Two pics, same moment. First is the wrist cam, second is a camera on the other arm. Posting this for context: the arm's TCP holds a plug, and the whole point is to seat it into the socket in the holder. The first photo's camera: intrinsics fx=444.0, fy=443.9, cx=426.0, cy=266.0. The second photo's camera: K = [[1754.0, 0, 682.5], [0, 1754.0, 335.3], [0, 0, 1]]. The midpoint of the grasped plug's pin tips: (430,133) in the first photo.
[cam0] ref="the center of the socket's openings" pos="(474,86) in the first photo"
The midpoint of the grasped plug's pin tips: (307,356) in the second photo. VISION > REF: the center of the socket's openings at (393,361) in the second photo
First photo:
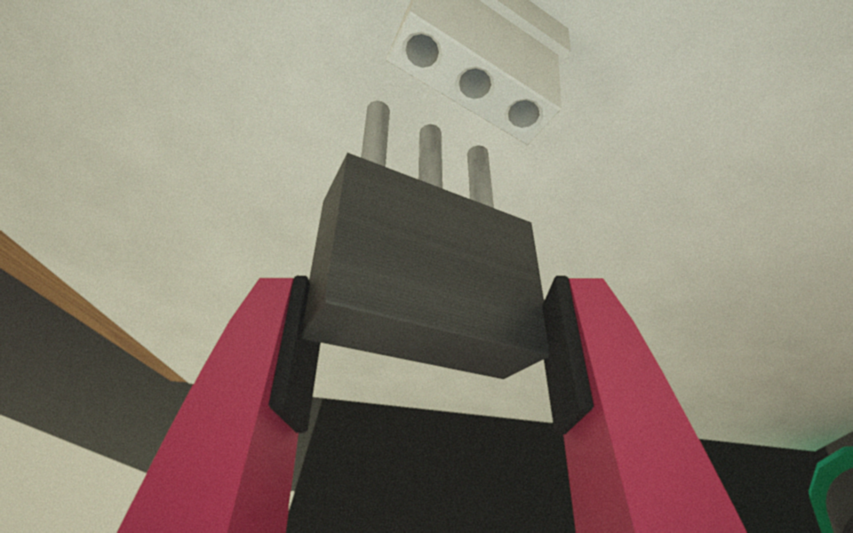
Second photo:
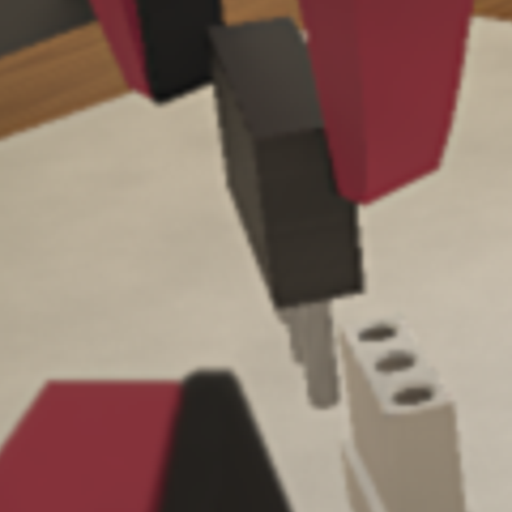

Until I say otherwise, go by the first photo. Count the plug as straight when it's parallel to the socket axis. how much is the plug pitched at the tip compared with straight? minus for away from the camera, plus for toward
+3°
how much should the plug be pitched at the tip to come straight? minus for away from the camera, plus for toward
-3°
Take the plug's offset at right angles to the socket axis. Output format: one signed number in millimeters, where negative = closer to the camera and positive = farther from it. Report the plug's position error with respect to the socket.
11.0
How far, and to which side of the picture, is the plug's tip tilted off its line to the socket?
9° to the left
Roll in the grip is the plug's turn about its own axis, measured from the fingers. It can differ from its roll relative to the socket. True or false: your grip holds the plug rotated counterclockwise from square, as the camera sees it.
False
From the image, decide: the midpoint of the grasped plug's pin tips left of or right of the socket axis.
Left
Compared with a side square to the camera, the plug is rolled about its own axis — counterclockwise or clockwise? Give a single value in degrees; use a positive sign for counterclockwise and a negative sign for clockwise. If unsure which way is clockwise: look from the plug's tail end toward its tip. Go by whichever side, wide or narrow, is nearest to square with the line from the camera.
-28
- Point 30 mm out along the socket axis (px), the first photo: (458,188)
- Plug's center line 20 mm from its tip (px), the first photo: (430,203)
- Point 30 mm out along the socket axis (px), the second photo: (371,184)
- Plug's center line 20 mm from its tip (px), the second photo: (294,248)
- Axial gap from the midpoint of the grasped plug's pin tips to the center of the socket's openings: 2.5 mm
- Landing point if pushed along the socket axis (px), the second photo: (309,370)
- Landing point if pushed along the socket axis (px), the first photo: (432,126)
